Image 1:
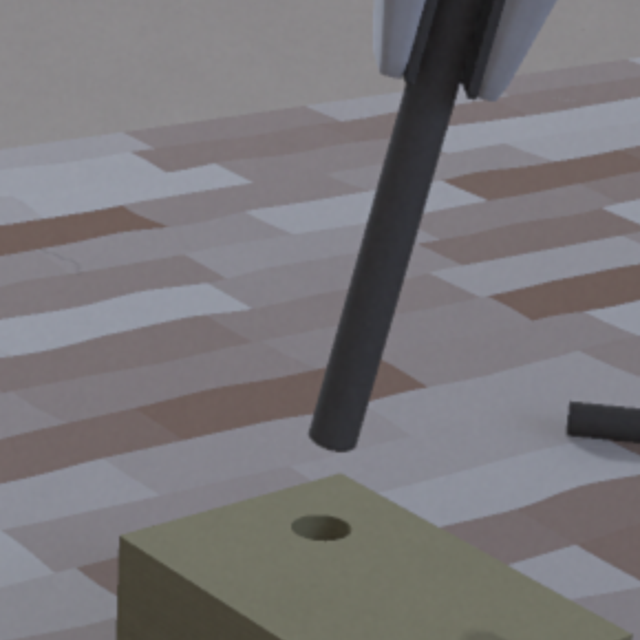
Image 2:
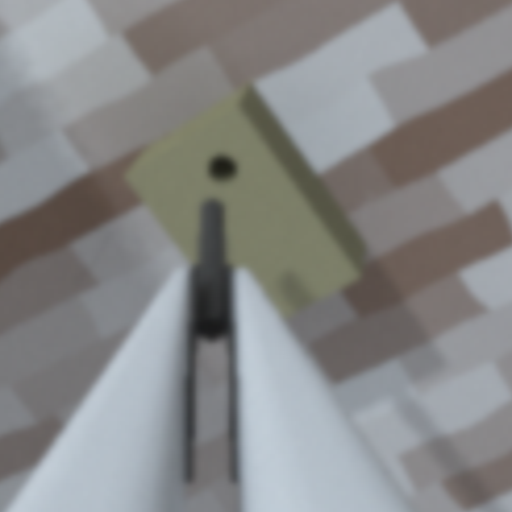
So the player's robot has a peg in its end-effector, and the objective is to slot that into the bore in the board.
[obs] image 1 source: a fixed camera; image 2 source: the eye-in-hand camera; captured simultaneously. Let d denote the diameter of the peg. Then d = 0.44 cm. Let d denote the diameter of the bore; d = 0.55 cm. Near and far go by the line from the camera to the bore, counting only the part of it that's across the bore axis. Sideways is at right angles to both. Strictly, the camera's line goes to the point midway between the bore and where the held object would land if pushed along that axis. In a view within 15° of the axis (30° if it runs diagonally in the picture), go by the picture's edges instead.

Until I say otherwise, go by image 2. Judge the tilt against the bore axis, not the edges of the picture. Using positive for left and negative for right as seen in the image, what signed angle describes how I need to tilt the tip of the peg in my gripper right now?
-10°
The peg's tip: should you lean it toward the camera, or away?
toward
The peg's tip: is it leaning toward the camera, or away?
away
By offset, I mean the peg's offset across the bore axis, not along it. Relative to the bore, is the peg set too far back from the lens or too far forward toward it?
Too far back from the lens, 3.3 mm.
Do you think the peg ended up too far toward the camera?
No
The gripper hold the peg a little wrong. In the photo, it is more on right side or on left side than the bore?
Right side
